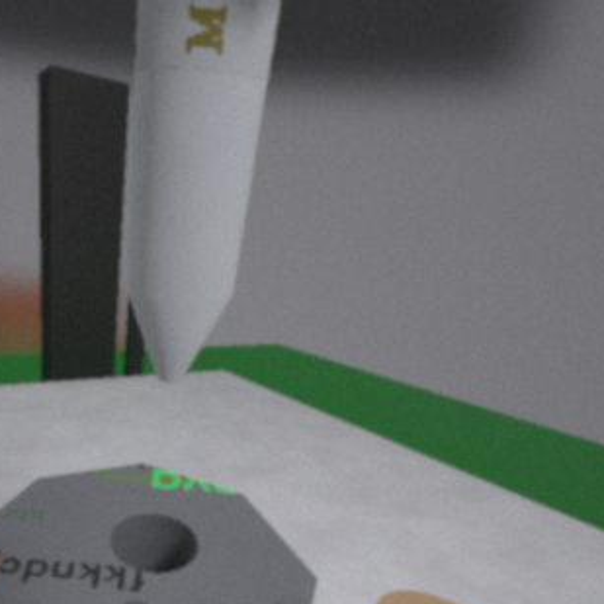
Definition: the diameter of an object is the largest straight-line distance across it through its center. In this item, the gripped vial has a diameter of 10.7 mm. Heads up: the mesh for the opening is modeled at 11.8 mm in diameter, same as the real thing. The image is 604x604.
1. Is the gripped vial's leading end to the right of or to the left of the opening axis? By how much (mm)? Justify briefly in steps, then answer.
Tip at [169, 377], opening at [154, 541]
Gap along the axis ≈ 22.7 mm
Pushed straight in, it lands at [153, 534]
Its miss has a component of 1.6 px to the left
Scale that way ≈ 7.41 px/mm
Offset = 1.6 / 7.41 = 0.2 mm
Answer: Left, 0.2 mm

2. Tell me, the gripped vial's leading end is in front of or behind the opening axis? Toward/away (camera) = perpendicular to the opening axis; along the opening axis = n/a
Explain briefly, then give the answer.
Tip at [169, 377], opening at [154, 541]
Gap along the axis ≈ 22.7 mm
Pushed straight in, it lands at [153, 534]
Its miss has a component of 6.9 px away from the viewer
Scale that way ≈ 4.89 px/mm
Offset = 6.9 / 4.89 = 1.4 mm
Answer: Behind
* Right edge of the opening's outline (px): [198, 546]
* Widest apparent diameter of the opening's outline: 88 px
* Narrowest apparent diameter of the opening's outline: 59 px
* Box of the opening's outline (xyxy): [110, 513, 198, 573]
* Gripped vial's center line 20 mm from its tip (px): [191, 166]
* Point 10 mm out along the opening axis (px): [160, 479]
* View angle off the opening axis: 49°
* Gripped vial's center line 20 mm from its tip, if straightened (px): [191, 166]
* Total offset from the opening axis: 1.4 mm
